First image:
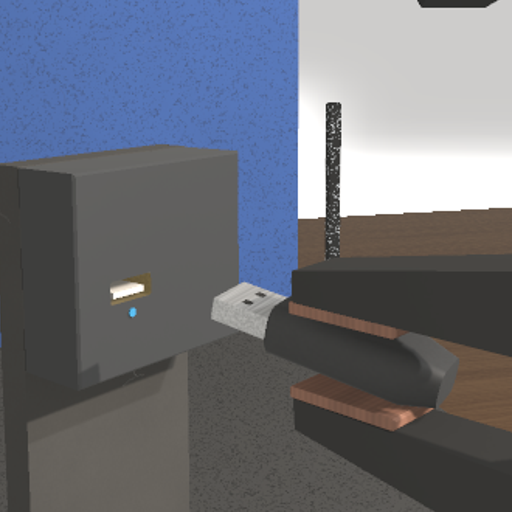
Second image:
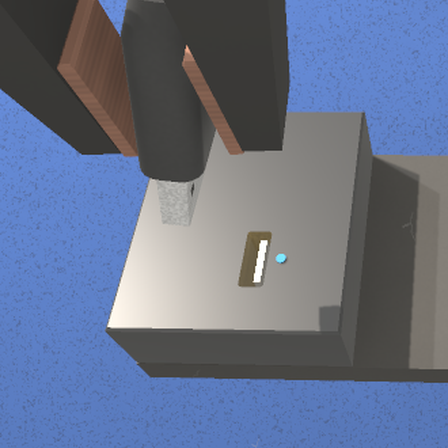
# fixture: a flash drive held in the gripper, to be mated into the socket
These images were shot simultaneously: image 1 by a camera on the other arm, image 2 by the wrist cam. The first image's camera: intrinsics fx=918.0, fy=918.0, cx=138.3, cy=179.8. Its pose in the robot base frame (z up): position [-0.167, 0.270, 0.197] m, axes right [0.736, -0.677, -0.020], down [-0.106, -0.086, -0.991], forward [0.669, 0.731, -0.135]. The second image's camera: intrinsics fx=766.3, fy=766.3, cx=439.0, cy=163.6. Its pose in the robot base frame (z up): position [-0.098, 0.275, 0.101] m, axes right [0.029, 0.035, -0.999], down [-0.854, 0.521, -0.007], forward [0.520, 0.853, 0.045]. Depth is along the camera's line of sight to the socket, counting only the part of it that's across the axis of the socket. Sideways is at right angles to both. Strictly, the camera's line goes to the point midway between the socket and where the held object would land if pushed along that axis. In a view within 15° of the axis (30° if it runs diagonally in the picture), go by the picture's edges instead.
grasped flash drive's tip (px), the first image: (227, 299)
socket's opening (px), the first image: (131, 288)
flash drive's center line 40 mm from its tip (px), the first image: (427, 375)
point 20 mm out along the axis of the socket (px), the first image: (199, 304)
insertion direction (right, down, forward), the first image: [-0.71, -0.08, 0.70]
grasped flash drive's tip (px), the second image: (183, 198)
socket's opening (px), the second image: (255, 258)
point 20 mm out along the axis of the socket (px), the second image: (230, 209)
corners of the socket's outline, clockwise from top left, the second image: (248, 231), (272, 231), (262, 287), (237, 286)
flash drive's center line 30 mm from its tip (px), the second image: (171, 59)
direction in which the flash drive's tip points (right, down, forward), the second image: [-0.18, 0.69, 0.71]
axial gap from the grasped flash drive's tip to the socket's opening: 31 mm
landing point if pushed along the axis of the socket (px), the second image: (231, 279)
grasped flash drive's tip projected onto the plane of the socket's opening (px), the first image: (115, 274)
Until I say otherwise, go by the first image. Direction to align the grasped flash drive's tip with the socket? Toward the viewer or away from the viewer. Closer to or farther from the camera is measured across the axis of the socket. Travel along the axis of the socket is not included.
away
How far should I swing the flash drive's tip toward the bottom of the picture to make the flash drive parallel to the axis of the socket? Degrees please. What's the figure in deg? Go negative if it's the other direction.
7
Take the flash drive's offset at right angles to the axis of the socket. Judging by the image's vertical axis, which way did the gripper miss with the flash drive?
Up
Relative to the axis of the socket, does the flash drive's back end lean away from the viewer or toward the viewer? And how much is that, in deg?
away, 14 deg
